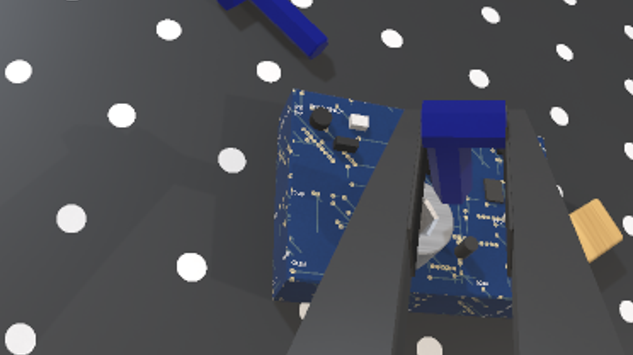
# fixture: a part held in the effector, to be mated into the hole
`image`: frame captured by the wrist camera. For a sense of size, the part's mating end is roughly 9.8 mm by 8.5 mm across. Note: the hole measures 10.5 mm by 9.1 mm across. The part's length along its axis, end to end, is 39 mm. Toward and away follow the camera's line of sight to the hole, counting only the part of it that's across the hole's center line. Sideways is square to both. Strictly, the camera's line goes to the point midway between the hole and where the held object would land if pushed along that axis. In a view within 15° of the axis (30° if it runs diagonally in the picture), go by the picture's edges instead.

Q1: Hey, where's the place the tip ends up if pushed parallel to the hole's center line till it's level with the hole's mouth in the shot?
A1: (436, 205)

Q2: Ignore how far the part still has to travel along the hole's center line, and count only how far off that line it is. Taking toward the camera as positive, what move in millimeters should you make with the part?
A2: 6.5 mm

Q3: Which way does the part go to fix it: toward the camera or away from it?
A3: Toward the camera, 6.5 mm.

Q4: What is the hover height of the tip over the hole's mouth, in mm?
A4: 9.7

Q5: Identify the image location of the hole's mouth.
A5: (417, 215)

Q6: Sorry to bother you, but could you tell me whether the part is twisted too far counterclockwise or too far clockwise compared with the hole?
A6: Clockwise

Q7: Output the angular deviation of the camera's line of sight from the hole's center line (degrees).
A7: 35

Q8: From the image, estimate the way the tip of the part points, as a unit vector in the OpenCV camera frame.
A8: [0.02, 0.40, 0.92]

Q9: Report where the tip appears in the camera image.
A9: (452, 189)

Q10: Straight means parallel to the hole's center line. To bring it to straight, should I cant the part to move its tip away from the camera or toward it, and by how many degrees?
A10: Tip toward the camera, 23°

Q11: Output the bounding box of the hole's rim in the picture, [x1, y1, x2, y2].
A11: [399, 198, 434, 232]

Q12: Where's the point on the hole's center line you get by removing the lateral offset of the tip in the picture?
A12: (432, 199)

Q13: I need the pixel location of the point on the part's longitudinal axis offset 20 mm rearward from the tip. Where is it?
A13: (449, 154)
